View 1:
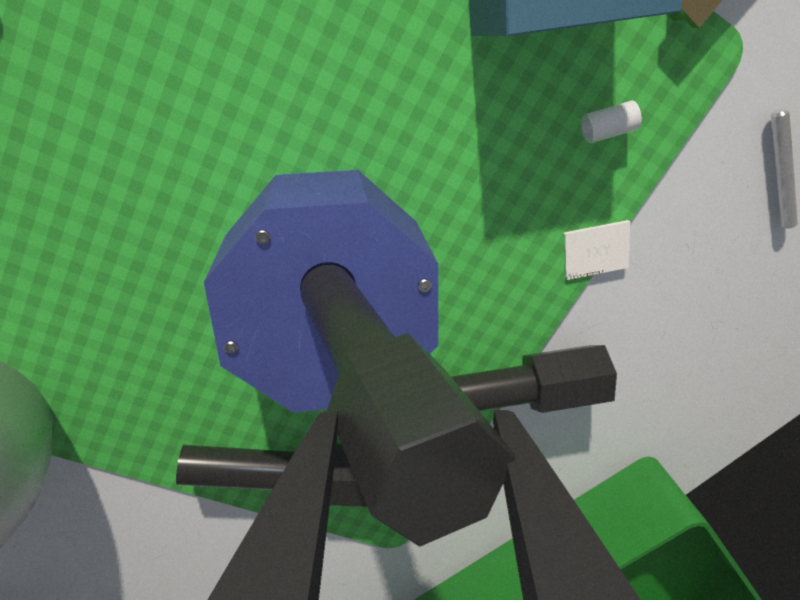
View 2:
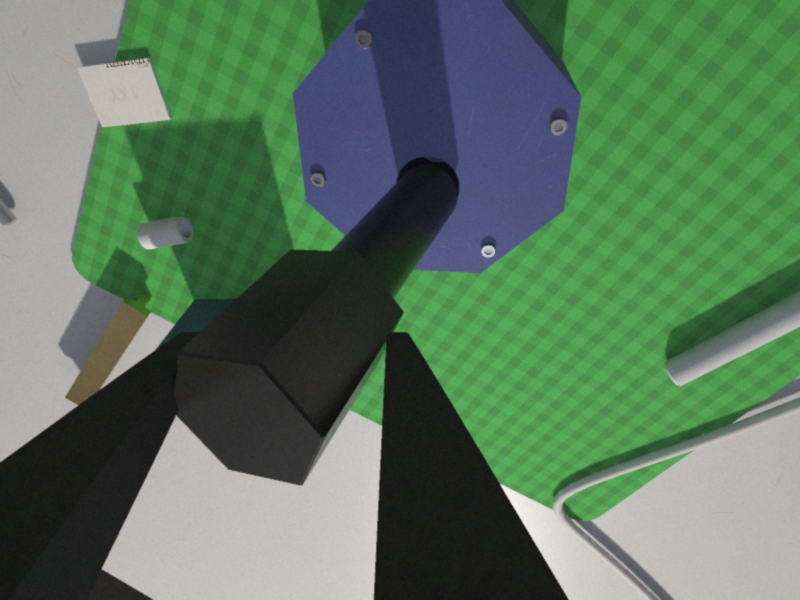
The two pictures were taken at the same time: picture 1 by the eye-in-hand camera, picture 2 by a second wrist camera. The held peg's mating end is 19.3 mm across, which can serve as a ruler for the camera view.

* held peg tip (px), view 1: (326, 289)
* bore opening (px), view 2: (427, 187)
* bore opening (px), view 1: (328, 288)
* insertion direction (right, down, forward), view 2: [0.13, -0.56, 0.82]
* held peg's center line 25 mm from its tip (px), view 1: (345, 319)
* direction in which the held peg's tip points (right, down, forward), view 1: [-0.35, -0.40, 0.85]
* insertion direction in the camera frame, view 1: [-0.13, -0.42, 0.90]

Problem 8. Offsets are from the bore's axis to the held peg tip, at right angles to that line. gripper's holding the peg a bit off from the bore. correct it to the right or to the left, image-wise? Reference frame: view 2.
to the left

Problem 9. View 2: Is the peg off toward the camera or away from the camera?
away from the camera

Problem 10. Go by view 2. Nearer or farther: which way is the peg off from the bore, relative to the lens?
Farther
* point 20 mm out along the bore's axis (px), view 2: (421, 214)
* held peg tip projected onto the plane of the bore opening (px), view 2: (429, 190)
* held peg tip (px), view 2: (428, 194)
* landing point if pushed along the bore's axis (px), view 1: (326, 286)

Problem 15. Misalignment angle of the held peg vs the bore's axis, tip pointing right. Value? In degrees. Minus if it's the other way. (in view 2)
13

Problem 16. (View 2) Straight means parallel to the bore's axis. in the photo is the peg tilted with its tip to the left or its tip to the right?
right

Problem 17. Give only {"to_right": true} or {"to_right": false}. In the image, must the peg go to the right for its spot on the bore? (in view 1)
{"to_right": true}

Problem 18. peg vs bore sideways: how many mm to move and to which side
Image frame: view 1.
1 mm, right

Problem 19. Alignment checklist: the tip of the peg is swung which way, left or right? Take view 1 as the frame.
left

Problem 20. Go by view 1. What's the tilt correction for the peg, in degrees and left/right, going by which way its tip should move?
13° right
